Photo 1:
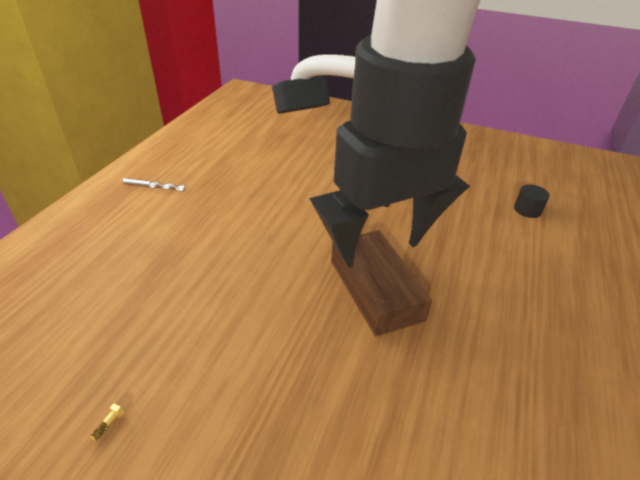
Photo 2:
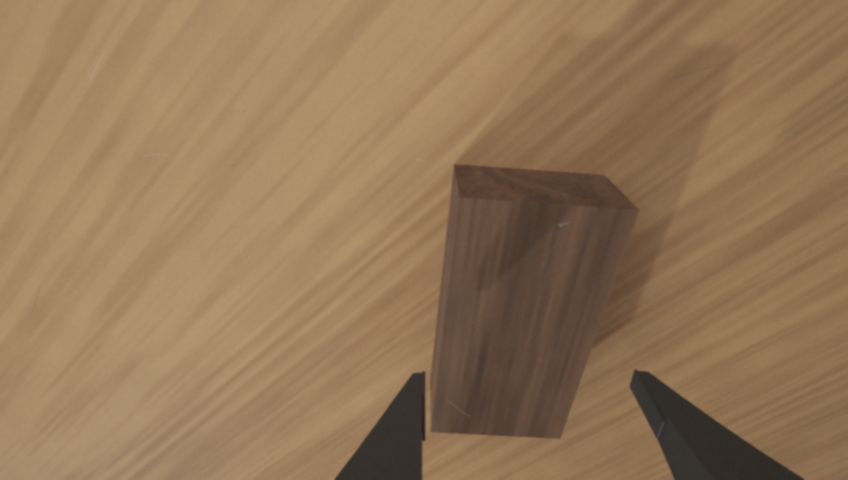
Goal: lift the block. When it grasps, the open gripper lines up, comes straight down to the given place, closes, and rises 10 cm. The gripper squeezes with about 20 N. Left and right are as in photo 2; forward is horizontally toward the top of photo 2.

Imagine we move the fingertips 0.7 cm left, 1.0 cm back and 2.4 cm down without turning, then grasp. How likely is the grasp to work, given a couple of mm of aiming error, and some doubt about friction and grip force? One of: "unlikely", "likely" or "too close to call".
too close to call
